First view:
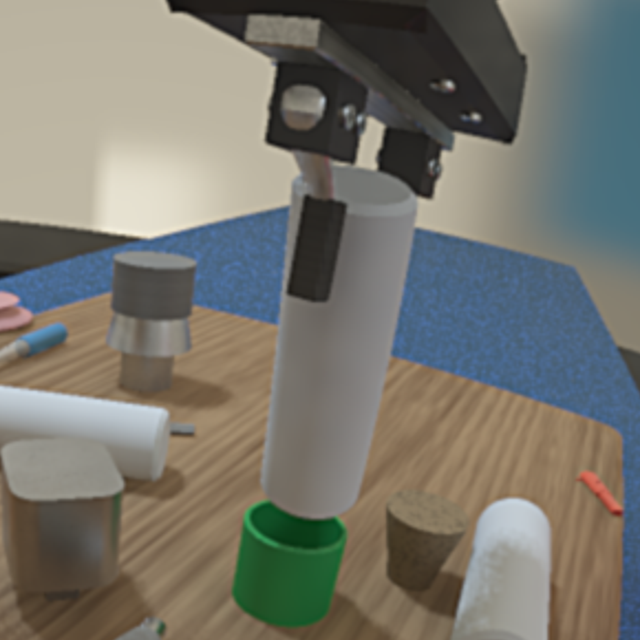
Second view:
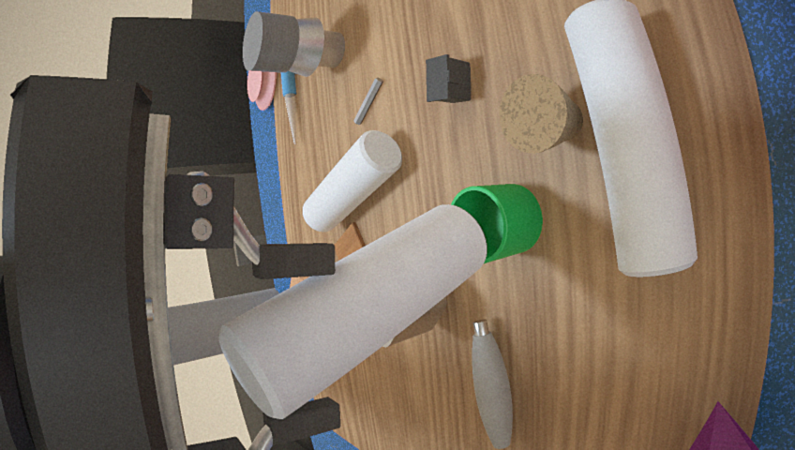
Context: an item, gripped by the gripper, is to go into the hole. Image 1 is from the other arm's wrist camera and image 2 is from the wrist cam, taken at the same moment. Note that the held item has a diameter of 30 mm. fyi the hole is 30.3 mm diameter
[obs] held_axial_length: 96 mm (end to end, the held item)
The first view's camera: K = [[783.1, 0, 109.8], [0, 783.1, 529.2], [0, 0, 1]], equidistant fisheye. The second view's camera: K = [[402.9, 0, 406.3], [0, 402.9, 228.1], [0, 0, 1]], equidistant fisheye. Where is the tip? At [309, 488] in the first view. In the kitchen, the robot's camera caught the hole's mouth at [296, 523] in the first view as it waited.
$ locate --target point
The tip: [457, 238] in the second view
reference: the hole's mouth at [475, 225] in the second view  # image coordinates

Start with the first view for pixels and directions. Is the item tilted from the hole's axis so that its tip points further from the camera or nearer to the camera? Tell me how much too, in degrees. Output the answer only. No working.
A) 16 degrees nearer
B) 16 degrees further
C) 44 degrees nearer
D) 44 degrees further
B
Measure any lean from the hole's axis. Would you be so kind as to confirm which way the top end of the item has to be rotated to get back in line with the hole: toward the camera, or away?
Away
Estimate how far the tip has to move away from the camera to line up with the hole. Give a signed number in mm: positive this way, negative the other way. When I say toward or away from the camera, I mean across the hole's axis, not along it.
+4.3
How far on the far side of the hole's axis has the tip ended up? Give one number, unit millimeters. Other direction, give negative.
-4.3
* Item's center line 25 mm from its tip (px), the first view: [321, 422]
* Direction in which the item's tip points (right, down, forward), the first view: [0.04, 0.70, 0.72]
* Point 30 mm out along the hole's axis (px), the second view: [423, 234]
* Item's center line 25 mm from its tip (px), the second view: [416, 265]
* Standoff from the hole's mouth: 15.2 mm
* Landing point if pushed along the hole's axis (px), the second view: [481, 233]
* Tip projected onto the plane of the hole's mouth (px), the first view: [300, 531]
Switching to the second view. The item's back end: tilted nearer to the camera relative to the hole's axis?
Yes
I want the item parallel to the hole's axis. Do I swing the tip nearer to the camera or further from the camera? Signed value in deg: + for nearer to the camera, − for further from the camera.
+2
